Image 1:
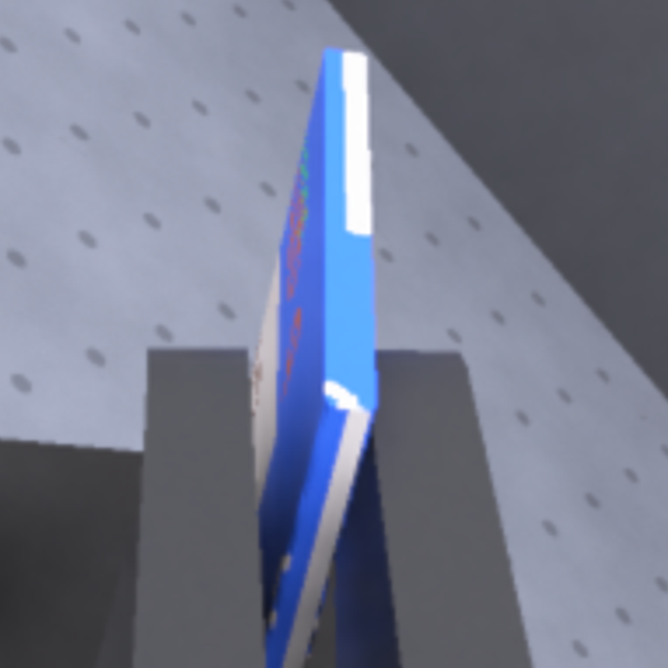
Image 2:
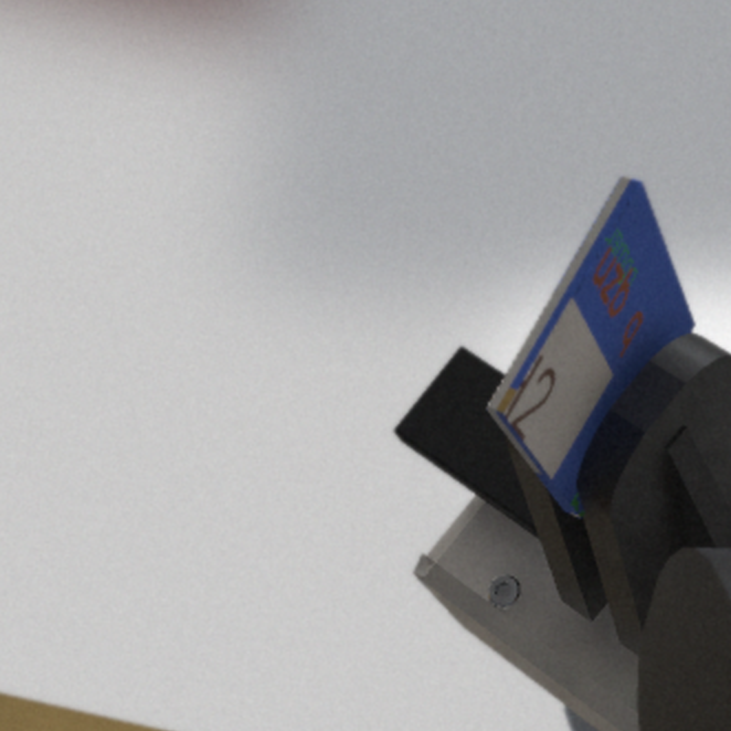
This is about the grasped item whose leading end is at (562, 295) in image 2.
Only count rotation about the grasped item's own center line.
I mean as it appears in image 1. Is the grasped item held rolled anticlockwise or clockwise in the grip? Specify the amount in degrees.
9° clockwise
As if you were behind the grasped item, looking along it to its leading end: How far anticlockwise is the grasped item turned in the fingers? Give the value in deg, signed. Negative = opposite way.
-9
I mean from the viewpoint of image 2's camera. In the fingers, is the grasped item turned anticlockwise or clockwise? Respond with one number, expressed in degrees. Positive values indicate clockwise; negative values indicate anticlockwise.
-9
